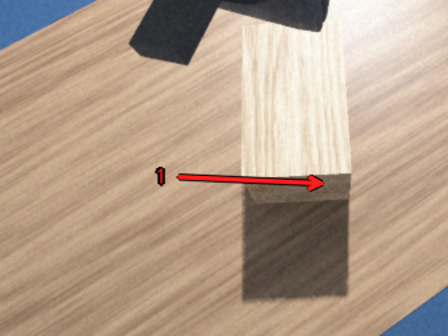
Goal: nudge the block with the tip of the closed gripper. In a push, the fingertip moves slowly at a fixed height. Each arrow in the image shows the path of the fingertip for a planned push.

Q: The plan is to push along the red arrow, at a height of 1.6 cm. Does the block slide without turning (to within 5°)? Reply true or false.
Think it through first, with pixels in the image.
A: The push goes from (179, 177) to (320, 183).
In the image, it goes mostly right.
The center of mass is at (297, 114). Projected to the push's height, it's at (298, 120).
The push's line passes below the center of mass.
Pushing right, below the center of mass, turns it counterclockwise.
Answer: false
